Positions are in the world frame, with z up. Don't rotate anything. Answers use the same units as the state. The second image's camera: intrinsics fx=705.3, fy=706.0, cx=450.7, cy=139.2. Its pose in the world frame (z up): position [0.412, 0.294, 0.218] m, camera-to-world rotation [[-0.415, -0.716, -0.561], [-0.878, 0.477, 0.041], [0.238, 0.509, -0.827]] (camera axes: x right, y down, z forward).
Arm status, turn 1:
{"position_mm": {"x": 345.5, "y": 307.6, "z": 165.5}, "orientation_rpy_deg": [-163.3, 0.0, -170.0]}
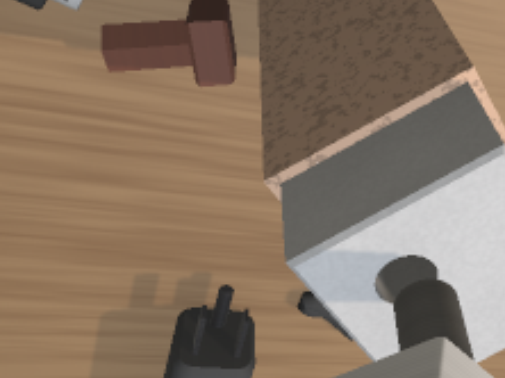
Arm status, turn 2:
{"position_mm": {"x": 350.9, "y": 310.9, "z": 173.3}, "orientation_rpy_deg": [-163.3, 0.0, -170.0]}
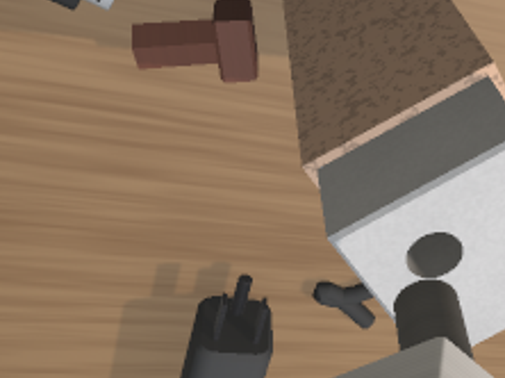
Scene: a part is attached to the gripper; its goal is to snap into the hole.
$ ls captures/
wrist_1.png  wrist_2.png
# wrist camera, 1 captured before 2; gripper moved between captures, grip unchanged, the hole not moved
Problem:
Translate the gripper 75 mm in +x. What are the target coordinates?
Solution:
{"x": 425.9, "y": 310.9, "z": 173.3}
